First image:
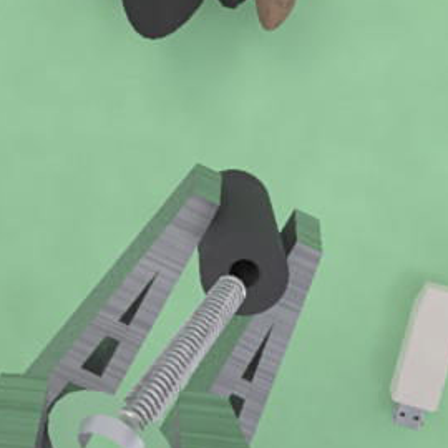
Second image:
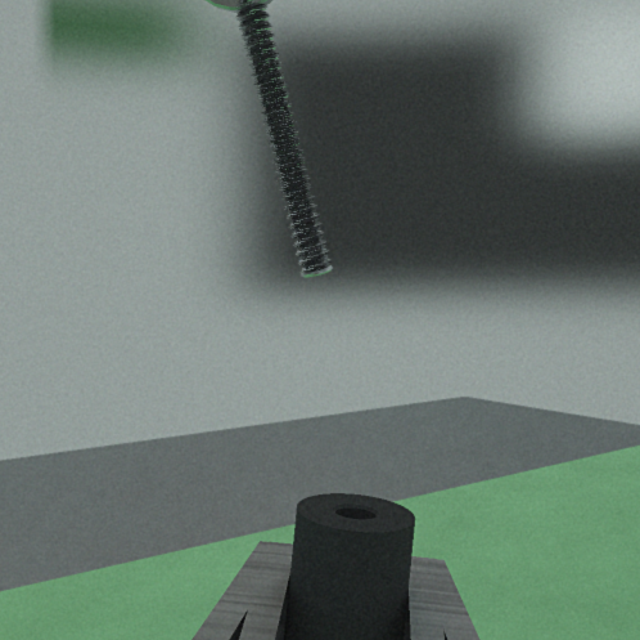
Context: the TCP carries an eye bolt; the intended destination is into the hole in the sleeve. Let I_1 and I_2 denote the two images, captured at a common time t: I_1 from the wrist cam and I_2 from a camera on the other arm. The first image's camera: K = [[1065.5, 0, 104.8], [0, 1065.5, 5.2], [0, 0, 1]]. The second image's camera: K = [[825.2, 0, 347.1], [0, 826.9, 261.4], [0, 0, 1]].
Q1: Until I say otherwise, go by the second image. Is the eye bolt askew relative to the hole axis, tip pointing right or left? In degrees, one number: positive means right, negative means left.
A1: 19
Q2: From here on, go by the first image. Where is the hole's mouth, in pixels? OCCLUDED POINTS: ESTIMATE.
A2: (244, 274)
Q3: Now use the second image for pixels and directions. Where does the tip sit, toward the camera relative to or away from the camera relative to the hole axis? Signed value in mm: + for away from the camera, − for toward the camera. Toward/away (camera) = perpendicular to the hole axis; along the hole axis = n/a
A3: 7.3
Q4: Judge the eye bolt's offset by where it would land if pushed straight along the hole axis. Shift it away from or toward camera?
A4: Toward
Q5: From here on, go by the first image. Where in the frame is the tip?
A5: (231, 289)
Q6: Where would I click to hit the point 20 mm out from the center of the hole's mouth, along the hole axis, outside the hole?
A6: (255, 338)
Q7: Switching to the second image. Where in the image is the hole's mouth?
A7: (355, 511)
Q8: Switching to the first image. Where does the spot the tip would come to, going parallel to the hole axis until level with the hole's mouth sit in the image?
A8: (220, 213)
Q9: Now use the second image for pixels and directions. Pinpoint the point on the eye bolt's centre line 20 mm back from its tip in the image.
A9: (276, 109)
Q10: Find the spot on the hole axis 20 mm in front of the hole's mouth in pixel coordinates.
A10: (373, 333)
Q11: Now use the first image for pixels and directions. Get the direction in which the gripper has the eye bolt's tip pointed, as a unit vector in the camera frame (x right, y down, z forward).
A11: [0.41, -0.16, 0.90]
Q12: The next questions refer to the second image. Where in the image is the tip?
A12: (317, 273)
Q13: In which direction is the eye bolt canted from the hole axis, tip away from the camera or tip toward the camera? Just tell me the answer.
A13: away
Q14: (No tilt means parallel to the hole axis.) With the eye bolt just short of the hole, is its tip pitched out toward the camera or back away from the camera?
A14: Back away from the camera
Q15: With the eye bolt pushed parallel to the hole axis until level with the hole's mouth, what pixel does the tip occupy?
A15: (296, 486)
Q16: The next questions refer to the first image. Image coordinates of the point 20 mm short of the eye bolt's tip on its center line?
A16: (175, 364)
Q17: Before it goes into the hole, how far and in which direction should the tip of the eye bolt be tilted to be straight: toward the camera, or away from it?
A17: 4° toward the camera
